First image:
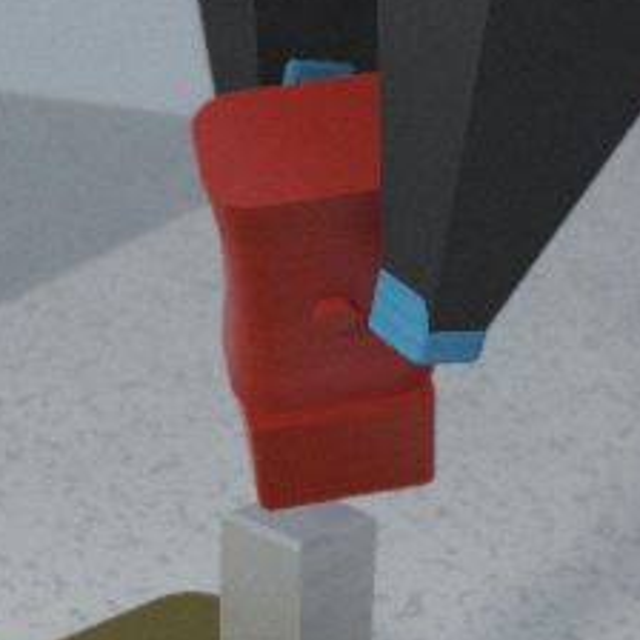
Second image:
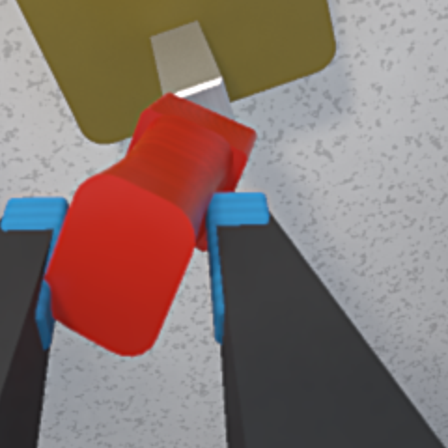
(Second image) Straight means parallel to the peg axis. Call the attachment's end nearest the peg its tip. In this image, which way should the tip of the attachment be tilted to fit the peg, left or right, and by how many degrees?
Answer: Left, 16.9 degrees

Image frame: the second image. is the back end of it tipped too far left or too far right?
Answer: left

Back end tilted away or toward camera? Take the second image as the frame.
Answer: toward

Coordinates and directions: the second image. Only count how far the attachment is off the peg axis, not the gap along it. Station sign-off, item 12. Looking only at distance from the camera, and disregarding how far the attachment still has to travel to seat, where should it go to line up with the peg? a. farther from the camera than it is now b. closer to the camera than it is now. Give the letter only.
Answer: b

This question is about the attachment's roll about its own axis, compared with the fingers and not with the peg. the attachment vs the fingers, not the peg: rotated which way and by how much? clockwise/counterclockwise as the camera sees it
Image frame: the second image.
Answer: clockwise, 21.8°

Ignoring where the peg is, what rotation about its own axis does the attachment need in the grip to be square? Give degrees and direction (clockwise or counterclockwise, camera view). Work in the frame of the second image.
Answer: 21.8° counterclockwise

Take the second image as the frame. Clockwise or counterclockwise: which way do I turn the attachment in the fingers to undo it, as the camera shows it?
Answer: counterclockwise

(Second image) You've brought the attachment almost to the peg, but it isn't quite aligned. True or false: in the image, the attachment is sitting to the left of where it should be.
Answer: True
